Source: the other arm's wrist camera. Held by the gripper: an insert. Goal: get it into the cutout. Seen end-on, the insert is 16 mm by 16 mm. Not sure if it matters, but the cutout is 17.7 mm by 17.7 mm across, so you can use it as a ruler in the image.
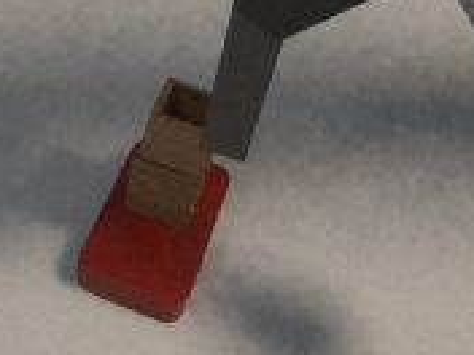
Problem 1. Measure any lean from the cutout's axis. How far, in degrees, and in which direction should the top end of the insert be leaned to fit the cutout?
3° to the right

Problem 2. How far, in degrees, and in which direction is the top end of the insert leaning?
3° to the left

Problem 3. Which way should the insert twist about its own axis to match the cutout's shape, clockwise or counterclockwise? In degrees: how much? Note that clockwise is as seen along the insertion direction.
Clockwise, 2°

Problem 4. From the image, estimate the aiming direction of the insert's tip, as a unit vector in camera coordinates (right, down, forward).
[-0.06, 0.66, 0.75]

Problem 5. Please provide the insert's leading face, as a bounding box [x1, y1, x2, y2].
[198, 116, 254, 162]

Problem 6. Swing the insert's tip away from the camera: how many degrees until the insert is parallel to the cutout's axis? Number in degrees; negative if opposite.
-2

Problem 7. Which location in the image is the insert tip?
(226, 138)

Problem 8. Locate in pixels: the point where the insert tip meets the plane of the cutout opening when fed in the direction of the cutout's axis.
(220, 157)

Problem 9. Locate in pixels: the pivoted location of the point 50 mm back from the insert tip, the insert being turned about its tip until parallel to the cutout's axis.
(265, 29)

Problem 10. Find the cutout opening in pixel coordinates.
(188, 105)

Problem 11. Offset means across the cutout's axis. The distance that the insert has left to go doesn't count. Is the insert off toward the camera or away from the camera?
toward the camera

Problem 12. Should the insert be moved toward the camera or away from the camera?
away from the camera

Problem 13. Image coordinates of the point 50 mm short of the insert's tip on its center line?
(257, 30)

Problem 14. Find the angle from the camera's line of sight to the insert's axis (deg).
41°
